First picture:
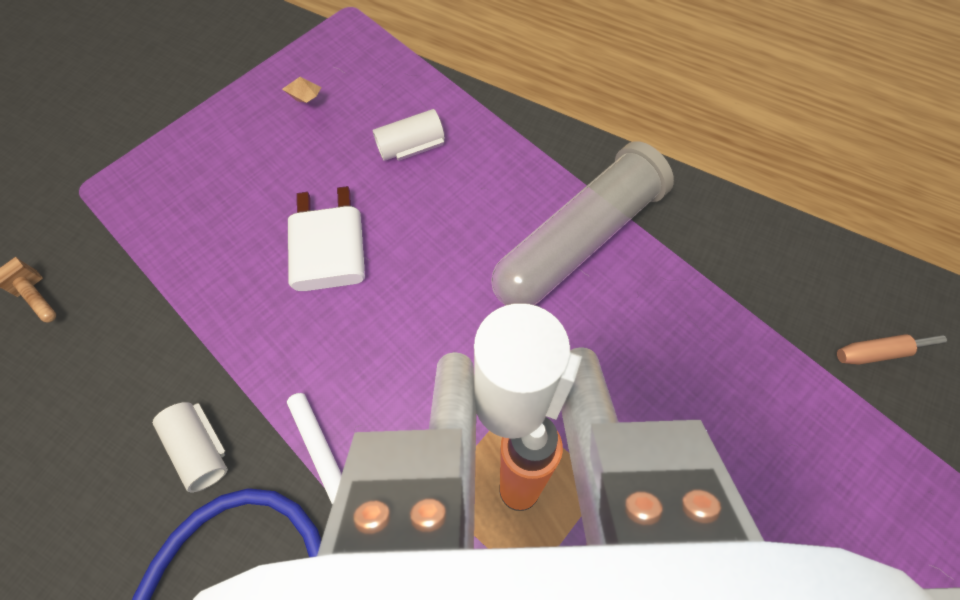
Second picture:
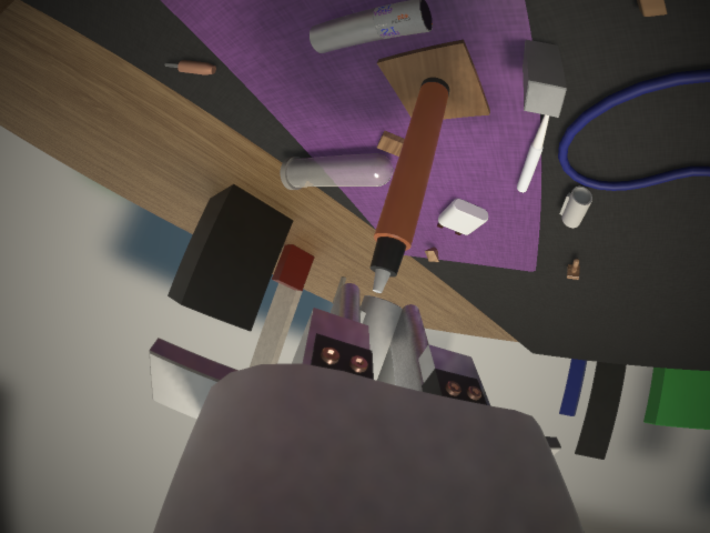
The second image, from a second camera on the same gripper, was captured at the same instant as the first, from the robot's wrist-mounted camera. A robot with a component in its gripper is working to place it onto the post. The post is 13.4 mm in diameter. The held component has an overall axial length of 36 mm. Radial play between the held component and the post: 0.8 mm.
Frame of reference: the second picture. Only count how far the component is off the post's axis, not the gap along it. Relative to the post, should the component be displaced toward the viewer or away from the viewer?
Toward the viewer

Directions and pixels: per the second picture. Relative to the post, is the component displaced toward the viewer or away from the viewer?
Away from the viewer

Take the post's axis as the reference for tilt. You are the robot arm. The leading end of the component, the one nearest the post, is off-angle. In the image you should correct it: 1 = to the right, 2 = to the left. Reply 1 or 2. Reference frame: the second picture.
2

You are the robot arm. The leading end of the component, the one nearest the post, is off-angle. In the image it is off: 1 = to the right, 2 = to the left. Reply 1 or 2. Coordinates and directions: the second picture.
1

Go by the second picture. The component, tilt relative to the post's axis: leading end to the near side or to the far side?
Near side

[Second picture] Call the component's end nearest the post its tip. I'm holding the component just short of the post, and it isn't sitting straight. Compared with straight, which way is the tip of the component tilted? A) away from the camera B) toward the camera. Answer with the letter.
B
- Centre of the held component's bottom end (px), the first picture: (511, 401)
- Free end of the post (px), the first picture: (536, 429)
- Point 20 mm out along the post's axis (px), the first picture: (542, 409)
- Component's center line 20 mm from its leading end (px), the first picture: (516, 374)
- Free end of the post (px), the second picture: (377, 291)
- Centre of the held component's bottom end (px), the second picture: (383, 302)
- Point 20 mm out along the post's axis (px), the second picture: (362, 336)
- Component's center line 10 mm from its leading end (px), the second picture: (375, 323)
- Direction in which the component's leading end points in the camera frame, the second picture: [0.35, -0.91, 0.23]
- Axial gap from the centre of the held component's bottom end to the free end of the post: 2.3 mm
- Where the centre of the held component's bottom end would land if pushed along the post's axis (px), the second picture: (384, 297)
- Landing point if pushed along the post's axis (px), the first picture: (511, 404)

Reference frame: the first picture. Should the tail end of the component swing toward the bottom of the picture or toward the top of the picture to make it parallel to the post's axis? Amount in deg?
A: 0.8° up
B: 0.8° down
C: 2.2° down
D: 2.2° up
C

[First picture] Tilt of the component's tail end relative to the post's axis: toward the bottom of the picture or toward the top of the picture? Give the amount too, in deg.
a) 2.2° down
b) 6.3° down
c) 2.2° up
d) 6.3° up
c

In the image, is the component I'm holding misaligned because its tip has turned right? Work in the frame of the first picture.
No
